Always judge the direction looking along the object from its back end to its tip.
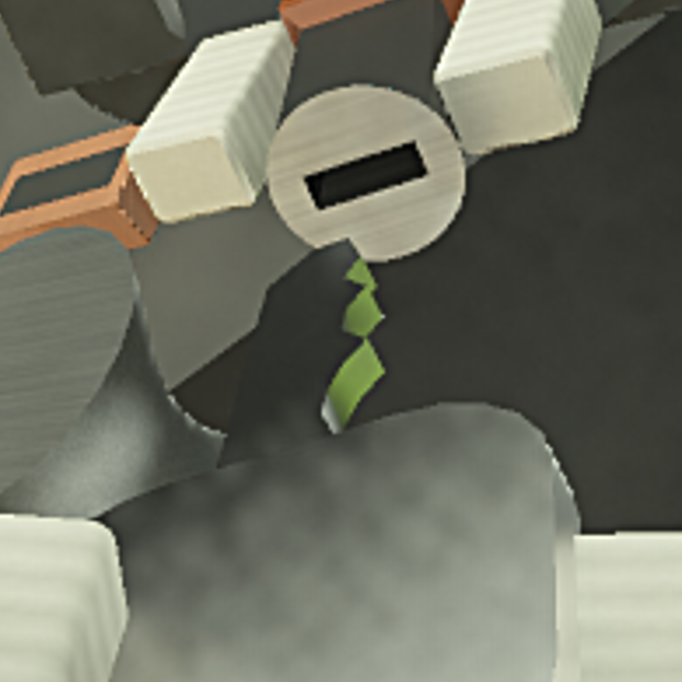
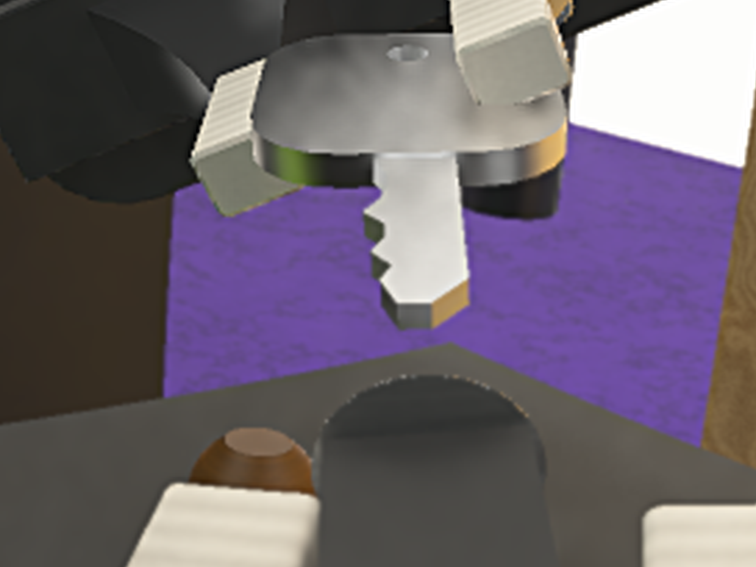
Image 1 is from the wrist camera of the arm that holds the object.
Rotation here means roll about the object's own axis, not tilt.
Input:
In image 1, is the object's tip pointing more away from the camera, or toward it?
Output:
away

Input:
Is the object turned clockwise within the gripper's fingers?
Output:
no
